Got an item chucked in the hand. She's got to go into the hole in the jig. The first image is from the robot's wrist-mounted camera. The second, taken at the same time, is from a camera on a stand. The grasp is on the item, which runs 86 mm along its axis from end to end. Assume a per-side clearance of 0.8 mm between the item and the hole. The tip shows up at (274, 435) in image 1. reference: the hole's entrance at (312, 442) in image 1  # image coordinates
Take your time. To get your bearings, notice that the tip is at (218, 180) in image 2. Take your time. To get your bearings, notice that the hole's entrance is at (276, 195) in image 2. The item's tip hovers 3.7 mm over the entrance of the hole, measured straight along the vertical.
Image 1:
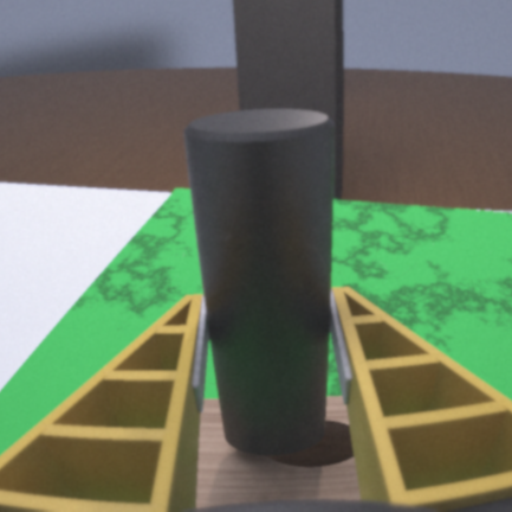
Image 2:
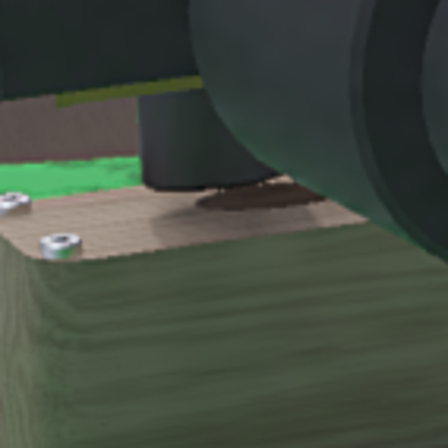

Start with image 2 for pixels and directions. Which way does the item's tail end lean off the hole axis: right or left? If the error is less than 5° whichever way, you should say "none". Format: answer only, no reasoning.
none

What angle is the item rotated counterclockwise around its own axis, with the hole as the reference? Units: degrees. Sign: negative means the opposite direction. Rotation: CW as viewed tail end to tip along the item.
2.7

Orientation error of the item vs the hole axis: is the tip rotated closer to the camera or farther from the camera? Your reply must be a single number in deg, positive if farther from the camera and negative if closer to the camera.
0.0

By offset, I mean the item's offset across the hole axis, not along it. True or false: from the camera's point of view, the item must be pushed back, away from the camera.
True

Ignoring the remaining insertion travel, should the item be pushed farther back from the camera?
Yes.
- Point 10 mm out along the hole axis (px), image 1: (313, 420)
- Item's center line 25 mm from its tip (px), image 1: (271, 371)
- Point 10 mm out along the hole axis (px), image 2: (275, 134)
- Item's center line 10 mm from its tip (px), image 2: (216, 118)
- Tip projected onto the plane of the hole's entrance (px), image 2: (218, 202)
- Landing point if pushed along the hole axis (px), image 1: (275, 443)
